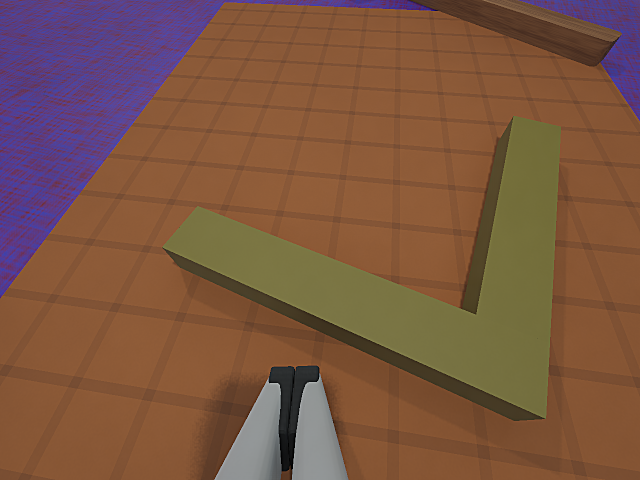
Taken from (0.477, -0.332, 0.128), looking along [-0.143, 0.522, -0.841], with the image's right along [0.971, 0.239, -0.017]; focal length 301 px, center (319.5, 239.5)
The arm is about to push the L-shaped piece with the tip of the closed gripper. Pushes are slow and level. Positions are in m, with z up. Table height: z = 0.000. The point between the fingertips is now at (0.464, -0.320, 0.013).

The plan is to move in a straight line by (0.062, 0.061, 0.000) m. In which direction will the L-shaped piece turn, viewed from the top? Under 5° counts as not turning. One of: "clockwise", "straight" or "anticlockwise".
anticlockwise

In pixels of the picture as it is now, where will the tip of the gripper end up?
(476, 266)

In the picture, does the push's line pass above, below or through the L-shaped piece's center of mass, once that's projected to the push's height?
Below it
